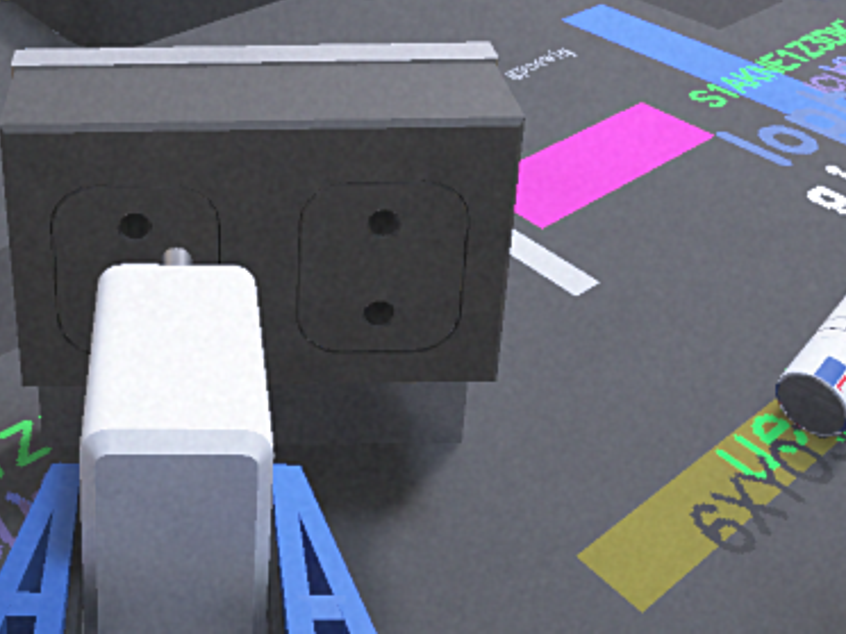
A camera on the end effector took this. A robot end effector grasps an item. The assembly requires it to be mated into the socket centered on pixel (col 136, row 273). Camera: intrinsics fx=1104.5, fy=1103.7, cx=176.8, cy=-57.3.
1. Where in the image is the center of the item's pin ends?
(175, 316)
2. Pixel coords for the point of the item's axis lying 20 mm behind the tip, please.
(175, 418)
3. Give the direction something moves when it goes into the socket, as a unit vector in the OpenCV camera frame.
[0.01, -0.36, 0.93]
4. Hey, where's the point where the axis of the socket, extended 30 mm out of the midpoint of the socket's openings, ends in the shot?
(128, 403)
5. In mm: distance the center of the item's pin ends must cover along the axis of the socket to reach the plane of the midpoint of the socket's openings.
30 mm
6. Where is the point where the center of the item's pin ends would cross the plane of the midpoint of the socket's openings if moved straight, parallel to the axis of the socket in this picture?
(177, 193)
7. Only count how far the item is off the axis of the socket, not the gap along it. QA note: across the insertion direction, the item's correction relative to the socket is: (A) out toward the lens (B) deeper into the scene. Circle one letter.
B
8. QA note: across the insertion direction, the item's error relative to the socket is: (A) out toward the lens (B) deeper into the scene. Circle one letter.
A
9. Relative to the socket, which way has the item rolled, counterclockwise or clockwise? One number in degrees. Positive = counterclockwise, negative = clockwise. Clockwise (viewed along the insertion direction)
-2
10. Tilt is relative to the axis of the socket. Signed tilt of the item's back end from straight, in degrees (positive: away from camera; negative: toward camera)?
-3°
